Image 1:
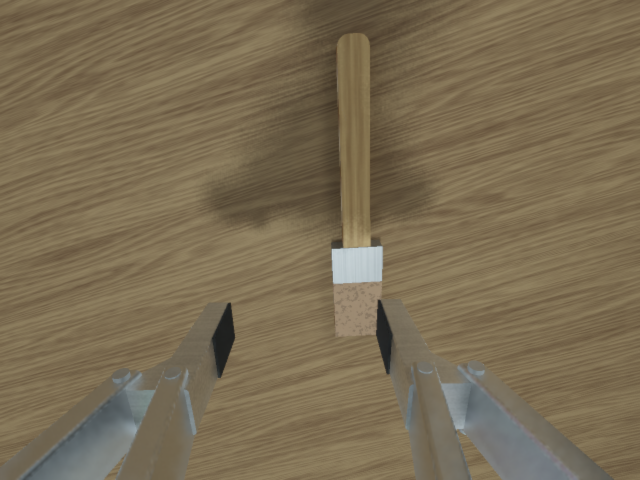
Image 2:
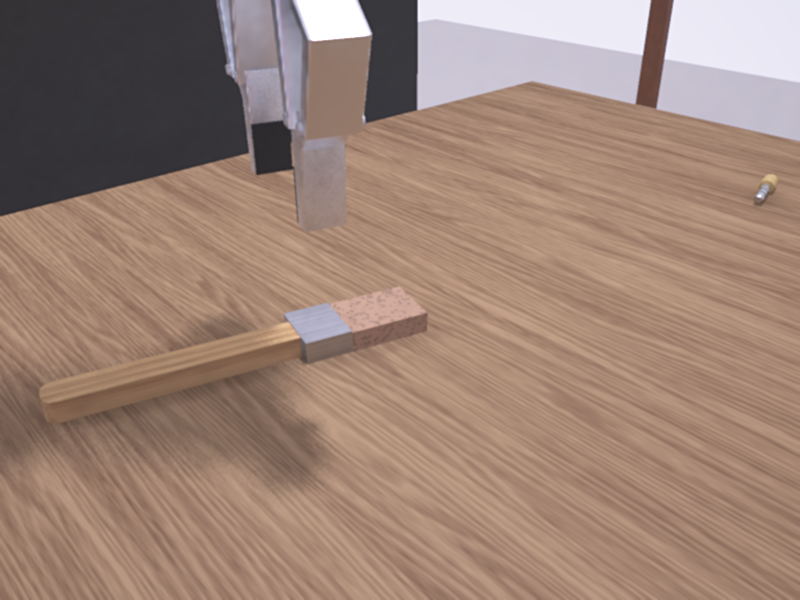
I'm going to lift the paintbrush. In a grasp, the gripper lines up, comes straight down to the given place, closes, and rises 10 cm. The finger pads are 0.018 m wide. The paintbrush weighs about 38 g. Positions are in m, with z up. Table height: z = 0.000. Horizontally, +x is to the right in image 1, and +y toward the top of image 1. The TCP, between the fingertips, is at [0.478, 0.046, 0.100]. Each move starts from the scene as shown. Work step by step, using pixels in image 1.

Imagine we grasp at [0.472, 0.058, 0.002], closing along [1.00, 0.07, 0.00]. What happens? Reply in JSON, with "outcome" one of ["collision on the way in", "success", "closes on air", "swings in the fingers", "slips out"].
Open fingertips: [256, 225] and [345, 218]
Their height above the table: 0.002 m
Way in: a finger hits the paintbrush at [348, 235].
Answer: {"outcome": "collision on the way in"}

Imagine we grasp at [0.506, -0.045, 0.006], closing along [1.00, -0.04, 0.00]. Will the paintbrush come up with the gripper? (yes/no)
Open fingertips: [307, 348] and [385, 350]
Their height above the table: 0.006 m
Way in: clear.
Between the pads: nothing. They close 0.007 m to the side of it.
Answer: no

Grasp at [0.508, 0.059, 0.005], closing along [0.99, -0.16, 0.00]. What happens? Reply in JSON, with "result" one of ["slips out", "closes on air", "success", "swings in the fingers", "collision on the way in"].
Open fingertips: [309, 215] and [397, 228]
Their height above the table: 0.005 m
Way in: clear.
The fingers overlap it by 0.007 m from their tips.
Width at the pads: 0.021 m
Once gripped, the pads press on it head-on.
Weight: about 38 g
Center of mass: [355, 227], 0.002 m horizontally from the middle of where it's gripped
The pads can hold that.
Answer: {"result": "success"}

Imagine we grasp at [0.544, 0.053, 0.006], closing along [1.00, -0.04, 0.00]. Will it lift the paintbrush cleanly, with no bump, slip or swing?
Open fingertips: [362, 228] and [451, 231]
Their height above the table: 0.006 m
Way in: a finger hits the paintbrush at [363, 218].
Answer: No

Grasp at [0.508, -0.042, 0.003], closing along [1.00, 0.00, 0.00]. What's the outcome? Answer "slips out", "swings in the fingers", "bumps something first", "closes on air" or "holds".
Open fingertips: [310, 345] and [387, 344]
Their height above the table: 0.003 m
Way in: clear.
Between the pads: nothing. They close 0.005 m to the side of it.
Answer: closes on air

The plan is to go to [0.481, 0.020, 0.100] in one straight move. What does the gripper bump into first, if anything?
Path of the gripper's tip: [305, 318] to [313, 367]
Height above the table: 0.100 m to 0.100 m
Nothing is in the way.
Answer: Nothing
